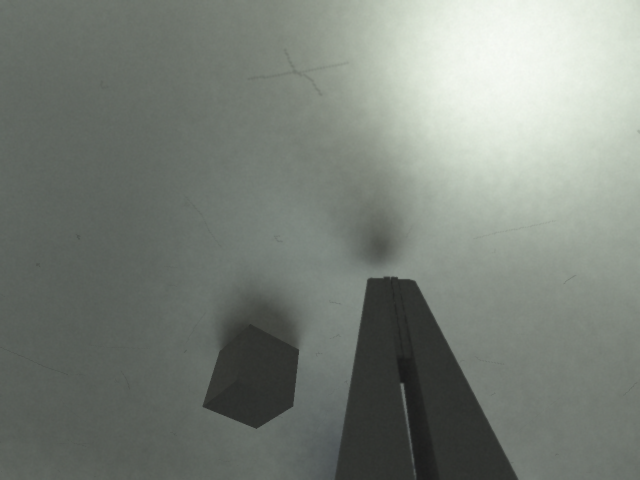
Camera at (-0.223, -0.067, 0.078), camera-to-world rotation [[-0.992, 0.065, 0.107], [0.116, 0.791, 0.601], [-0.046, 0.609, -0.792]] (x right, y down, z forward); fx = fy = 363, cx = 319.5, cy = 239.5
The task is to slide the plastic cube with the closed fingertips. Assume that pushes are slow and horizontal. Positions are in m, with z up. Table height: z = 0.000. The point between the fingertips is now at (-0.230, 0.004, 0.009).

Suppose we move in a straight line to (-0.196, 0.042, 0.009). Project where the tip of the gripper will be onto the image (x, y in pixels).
(289, 374)

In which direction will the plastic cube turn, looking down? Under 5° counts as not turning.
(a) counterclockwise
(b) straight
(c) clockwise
c

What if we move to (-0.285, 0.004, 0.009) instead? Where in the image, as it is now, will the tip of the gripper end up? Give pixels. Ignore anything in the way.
(609, 279)

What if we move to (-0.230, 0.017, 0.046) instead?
(407, 464)
